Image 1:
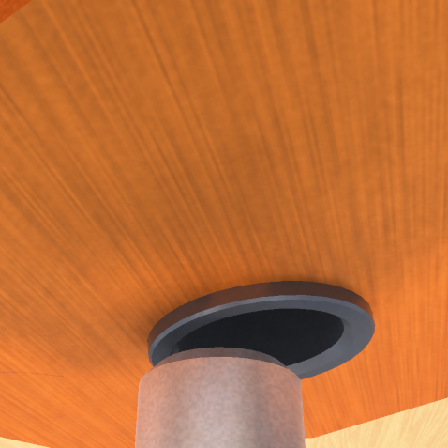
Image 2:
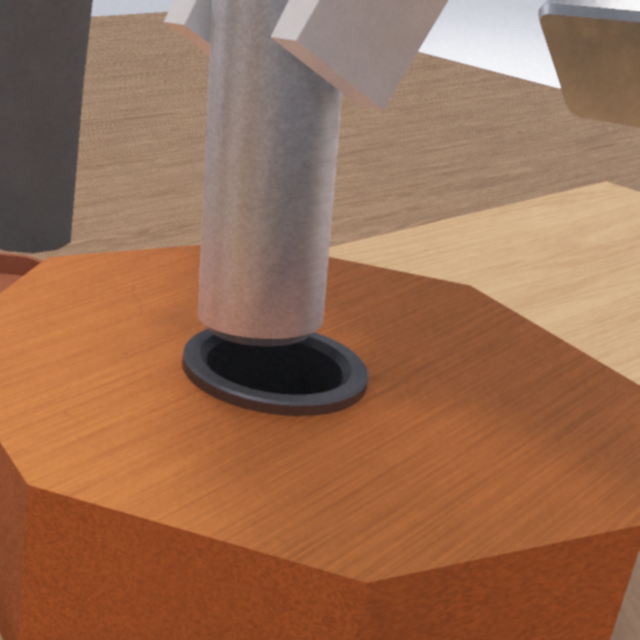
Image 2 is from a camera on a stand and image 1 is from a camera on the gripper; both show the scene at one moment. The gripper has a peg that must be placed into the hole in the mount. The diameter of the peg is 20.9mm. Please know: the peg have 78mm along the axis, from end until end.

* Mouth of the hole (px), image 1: (262, 349)
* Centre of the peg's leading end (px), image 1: (220, 372)
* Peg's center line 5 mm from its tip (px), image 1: (220, 410)
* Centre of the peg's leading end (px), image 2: (259, 328)
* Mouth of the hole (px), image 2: (275, 359)
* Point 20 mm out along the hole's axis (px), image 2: (292, 246)
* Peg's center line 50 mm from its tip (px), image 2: (279, 23)
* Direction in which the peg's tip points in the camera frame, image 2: [-0.01, 0.94, 0.35]
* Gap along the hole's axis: 2.8 mm
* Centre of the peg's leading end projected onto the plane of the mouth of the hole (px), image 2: (257, 343)
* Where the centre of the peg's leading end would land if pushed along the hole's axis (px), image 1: (217, 351)
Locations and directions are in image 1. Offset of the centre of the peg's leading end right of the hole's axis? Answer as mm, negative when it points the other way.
-6.0
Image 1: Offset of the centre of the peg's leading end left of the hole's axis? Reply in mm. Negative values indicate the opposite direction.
+6.0
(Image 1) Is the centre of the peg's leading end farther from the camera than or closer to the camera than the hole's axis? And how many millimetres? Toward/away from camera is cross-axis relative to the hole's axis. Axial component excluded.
Closer, 1.4 mm
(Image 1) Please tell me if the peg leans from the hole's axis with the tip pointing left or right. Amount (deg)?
Right, 6°
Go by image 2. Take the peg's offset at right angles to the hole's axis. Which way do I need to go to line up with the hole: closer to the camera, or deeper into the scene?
Closer to the camera.
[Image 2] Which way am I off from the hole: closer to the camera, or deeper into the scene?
Deeper into the scene.
